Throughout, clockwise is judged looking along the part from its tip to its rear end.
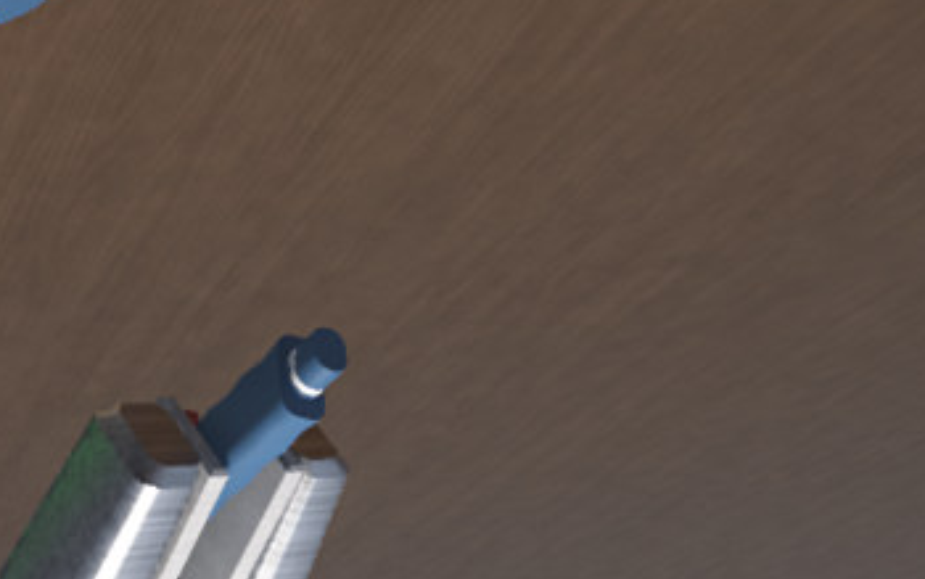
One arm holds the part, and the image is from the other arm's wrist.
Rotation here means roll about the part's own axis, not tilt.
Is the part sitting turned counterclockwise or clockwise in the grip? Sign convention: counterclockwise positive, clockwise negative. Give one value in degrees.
-16

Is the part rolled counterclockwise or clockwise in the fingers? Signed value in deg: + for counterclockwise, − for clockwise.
-16
